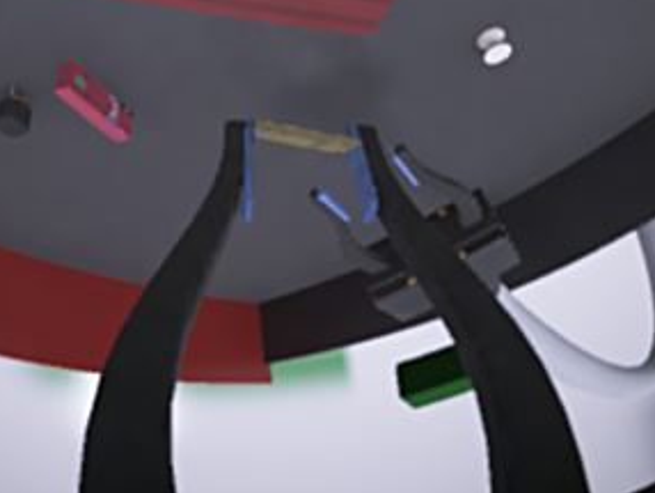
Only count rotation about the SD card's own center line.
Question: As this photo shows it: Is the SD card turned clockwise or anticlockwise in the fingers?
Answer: Clockwise

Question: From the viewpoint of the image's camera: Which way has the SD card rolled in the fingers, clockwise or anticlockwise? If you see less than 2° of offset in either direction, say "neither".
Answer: Clockwise

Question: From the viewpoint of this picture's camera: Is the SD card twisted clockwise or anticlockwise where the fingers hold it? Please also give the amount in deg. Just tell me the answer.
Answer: Clockwise, 9°
